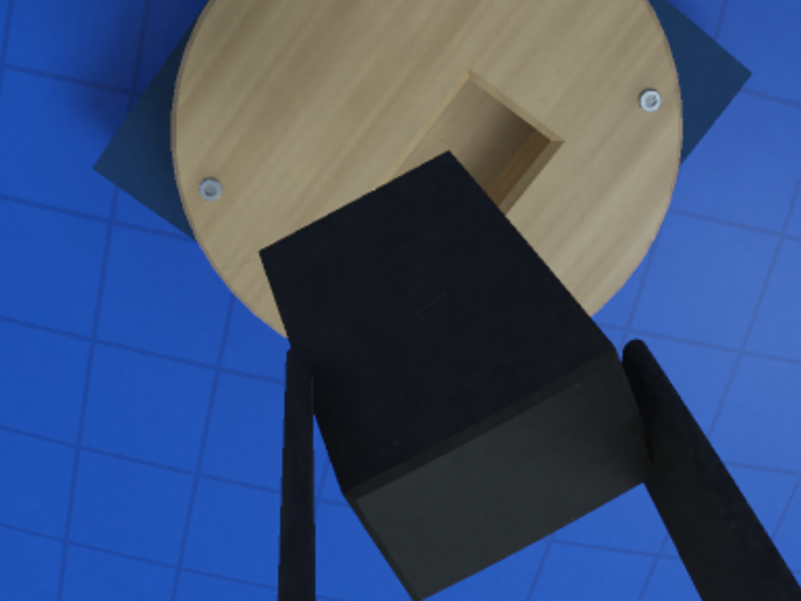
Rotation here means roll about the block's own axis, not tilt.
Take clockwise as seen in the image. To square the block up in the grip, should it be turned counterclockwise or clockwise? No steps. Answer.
Clockwise

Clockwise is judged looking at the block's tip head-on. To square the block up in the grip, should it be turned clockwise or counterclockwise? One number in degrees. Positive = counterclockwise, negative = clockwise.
26.0

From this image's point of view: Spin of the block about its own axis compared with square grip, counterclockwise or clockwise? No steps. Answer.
Counterclockwise

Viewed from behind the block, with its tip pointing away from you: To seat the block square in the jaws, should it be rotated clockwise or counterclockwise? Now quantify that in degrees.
Clockwise, 26.0°
